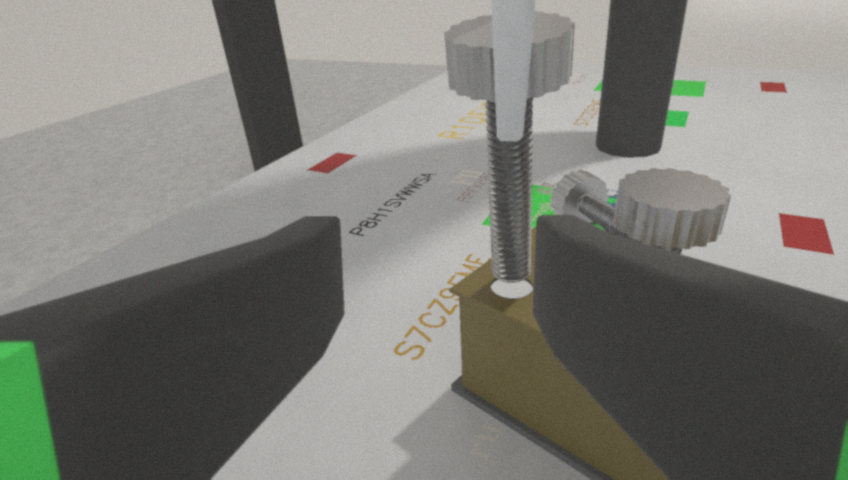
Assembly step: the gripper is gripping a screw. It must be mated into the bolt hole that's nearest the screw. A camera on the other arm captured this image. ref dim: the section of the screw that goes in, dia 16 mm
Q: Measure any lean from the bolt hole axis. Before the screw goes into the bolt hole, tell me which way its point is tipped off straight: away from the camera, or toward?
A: Away

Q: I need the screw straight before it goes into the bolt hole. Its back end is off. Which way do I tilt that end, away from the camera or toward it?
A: Away from the camera.

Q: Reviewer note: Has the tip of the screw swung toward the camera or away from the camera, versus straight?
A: The tip has swung 6° away from the camera.

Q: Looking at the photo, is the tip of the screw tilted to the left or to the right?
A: To the right.
